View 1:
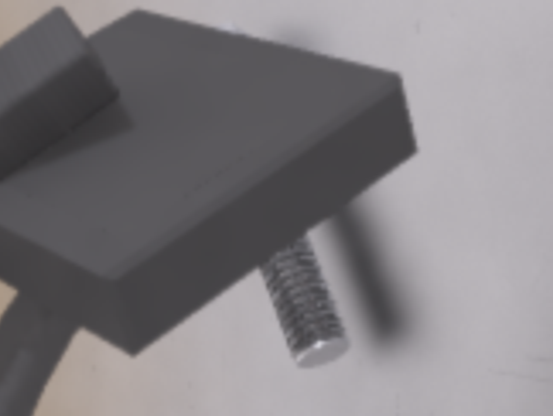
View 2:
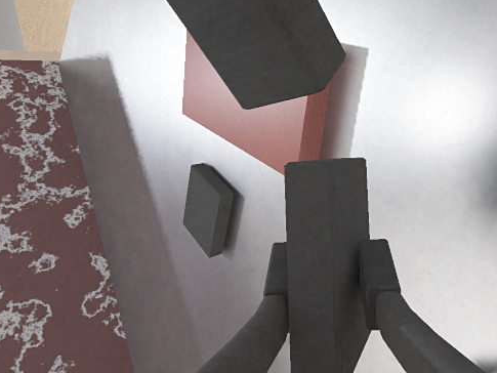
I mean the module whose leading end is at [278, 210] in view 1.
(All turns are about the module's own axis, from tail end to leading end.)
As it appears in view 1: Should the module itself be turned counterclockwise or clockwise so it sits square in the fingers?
counterclockwise

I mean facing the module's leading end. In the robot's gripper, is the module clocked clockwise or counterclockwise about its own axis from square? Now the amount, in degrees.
clockwise, 17 degrees

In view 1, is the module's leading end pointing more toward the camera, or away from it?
toward
